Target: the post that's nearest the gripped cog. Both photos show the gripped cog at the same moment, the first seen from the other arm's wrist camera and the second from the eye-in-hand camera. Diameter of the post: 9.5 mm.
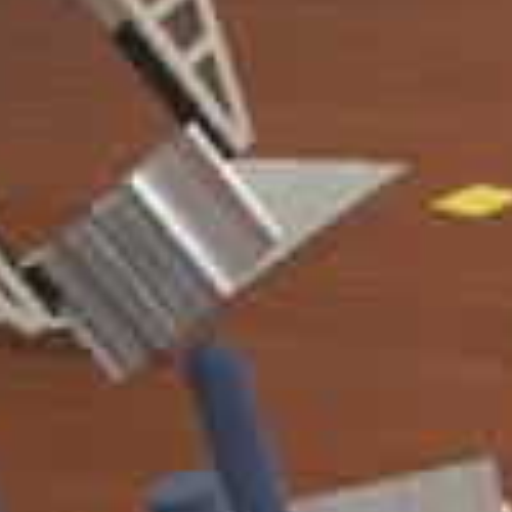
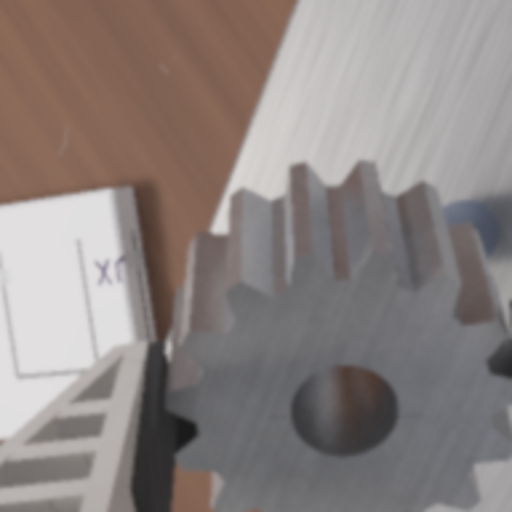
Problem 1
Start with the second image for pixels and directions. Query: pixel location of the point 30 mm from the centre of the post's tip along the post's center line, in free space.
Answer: (257, 366)
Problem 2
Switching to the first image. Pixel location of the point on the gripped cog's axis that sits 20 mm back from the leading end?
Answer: (110, 203)
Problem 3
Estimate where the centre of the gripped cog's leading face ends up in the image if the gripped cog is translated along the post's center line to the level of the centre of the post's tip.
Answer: (211, 353)
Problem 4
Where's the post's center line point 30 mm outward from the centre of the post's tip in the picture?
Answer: (152, 163)
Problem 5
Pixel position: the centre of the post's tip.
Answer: (210, 350)
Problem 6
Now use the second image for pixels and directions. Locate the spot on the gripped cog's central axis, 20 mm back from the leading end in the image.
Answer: (344, 405)
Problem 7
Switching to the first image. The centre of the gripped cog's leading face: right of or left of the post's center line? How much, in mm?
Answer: 0 mm
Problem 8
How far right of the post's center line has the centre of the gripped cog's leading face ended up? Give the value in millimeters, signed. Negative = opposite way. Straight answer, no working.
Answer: 0
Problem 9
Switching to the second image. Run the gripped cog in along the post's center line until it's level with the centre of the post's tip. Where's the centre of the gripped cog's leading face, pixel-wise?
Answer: (356, 291)
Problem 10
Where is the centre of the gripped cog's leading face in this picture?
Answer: (335, 305)
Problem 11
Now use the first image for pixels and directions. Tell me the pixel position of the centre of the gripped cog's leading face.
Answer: (197, 307)
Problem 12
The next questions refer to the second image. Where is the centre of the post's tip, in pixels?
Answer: (354, 304)
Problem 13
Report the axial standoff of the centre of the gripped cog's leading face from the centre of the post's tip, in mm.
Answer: 8 mm
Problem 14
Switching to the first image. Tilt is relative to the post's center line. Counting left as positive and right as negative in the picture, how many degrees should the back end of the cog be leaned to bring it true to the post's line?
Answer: -23°
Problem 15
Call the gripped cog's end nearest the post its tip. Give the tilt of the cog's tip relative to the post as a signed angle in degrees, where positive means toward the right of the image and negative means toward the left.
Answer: +23°
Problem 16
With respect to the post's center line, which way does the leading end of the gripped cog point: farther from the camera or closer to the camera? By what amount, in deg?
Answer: closer, 13°
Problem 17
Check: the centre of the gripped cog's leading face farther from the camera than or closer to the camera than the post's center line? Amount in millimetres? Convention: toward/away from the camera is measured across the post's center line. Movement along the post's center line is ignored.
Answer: closer, 1 mm
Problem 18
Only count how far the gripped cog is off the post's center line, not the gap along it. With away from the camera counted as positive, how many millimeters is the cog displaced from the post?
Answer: -1 mm
